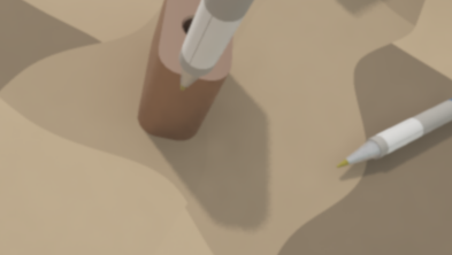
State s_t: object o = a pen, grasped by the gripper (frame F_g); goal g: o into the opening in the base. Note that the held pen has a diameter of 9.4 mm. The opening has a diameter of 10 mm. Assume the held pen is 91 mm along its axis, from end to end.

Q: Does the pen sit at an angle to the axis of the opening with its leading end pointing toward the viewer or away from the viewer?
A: away
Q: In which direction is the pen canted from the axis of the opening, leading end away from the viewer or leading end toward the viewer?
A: away
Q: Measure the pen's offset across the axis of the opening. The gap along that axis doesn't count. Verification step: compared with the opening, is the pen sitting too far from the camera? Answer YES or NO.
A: NO
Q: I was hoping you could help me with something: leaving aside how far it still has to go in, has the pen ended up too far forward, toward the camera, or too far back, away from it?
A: forward
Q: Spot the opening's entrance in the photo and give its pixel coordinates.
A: [197, 27]
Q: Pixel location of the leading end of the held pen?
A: [182, 89]
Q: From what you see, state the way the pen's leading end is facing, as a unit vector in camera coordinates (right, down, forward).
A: [-0.24, 0.39, 0.89]
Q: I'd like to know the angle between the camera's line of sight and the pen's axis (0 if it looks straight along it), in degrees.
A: 22.2°
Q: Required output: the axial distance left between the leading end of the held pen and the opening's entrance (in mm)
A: 11.1 mm
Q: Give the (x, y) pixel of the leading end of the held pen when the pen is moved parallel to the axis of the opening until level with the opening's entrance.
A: [174, 108]
